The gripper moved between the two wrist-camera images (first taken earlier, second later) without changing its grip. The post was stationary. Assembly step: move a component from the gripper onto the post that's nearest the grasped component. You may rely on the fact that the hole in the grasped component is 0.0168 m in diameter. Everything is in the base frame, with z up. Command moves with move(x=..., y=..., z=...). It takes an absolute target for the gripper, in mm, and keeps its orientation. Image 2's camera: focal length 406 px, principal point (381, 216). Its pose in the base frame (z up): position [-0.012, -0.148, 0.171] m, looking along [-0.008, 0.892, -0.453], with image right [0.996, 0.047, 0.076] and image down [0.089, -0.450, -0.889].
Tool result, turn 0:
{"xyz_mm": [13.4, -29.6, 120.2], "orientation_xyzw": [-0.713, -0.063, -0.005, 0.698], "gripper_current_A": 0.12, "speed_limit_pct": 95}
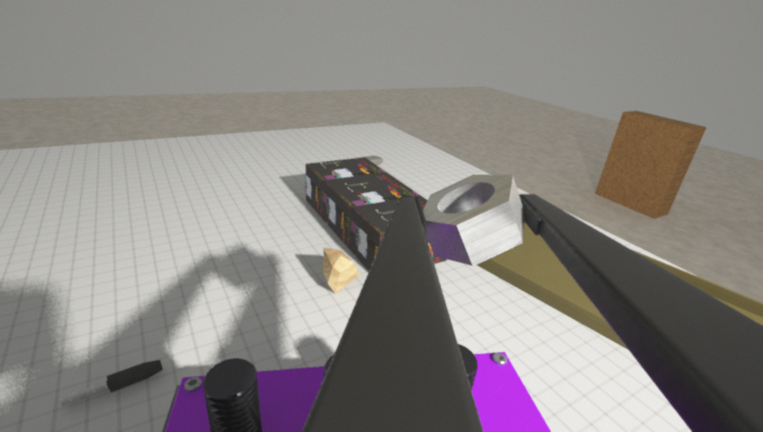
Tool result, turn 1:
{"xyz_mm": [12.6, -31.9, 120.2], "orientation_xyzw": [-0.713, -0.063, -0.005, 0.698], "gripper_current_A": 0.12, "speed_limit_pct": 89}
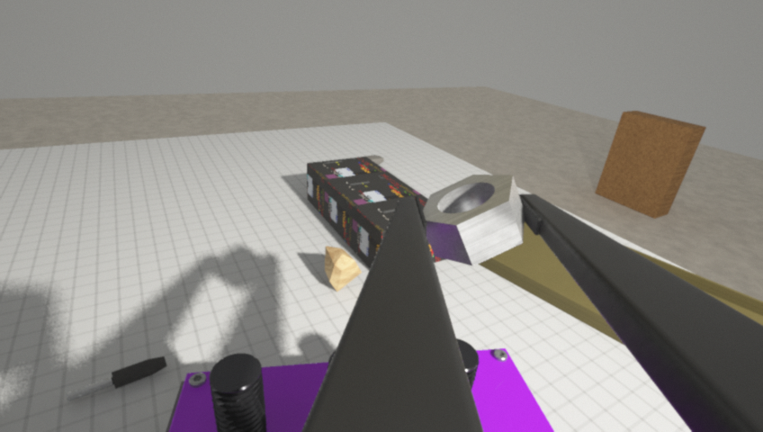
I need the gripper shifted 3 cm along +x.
move(x=42.6, y=-31.9, z=120.2)

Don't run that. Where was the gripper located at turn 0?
[13.4, -29.6, 120.2]
